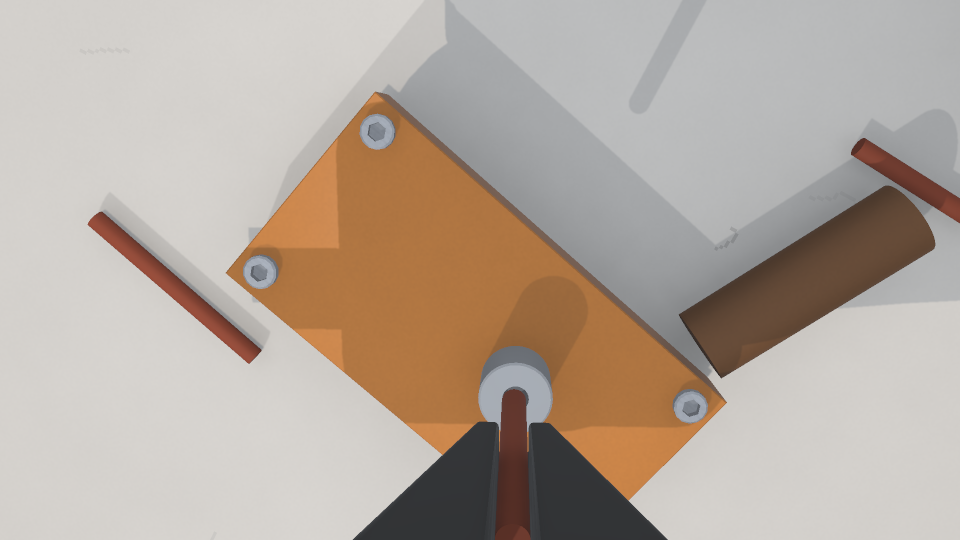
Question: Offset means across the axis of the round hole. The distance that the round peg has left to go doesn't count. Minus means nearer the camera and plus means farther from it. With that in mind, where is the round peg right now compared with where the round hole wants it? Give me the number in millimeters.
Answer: -4 mm
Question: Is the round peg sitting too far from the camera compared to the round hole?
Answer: No
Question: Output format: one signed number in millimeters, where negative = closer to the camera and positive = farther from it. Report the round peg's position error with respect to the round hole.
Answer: -4
